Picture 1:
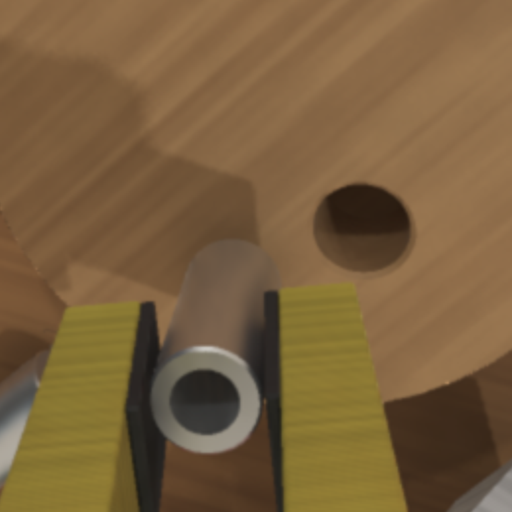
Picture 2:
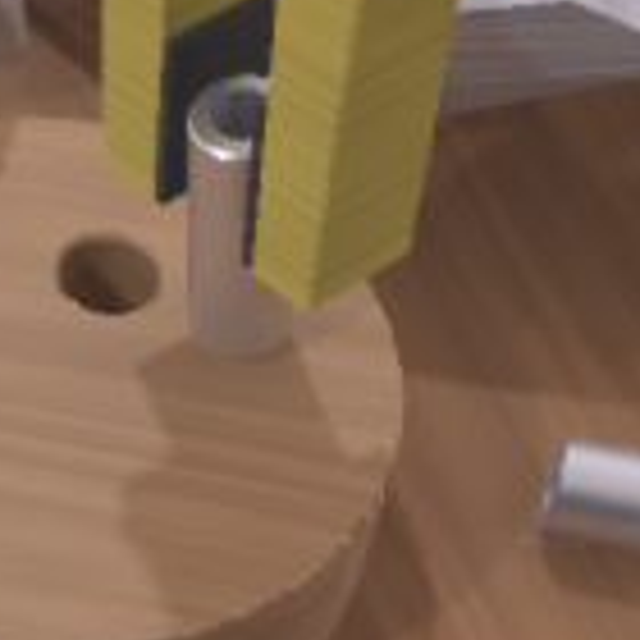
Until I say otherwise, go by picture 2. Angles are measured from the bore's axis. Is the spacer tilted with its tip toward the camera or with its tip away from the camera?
It's tilted 3° with its tip away from the camera.
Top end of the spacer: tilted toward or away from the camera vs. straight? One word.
toward
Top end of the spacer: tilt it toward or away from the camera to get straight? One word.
away
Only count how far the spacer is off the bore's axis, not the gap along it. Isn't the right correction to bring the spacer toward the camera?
No
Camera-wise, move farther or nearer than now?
Farther
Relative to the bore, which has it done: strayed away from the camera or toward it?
toward
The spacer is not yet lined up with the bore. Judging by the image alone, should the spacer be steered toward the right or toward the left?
Toward the left
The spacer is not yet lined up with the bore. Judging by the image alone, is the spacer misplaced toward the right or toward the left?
Toward the right
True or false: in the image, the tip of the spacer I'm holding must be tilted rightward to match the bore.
False
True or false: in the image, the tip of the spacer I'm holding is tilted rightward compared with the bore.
True
